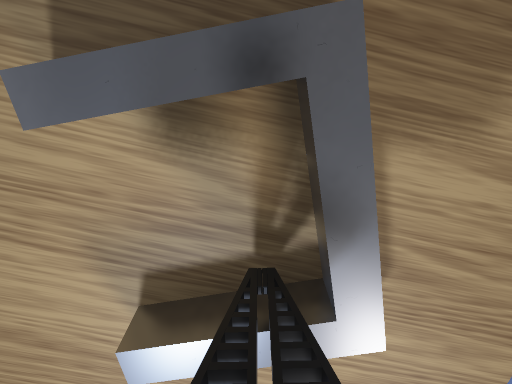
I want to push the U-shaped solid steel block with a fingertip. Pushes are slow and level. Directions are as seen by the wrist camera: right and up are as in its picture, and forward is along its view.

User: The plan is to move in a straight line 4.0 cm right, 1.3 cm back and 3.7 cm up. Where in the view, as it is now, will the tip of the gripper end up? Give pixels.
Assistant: [349, 197]

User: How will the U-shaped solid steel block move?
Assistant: It slides, and turns counterclockwise by about 15° (seen from above).
